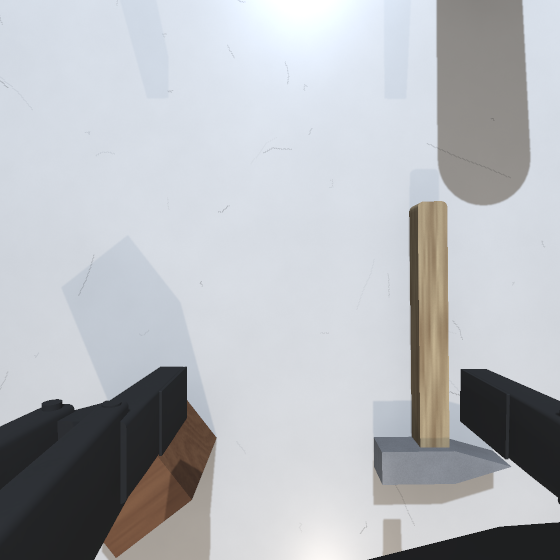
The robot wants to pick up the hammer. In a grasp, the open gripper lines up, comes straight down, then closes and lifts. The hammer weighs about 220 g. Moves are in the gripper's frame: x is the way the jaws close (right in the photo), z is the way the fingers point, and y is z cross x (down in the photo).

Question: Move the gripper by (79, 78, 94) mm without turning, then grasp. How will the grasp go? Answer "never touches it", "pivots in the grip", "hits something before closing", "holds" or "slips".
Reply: holds
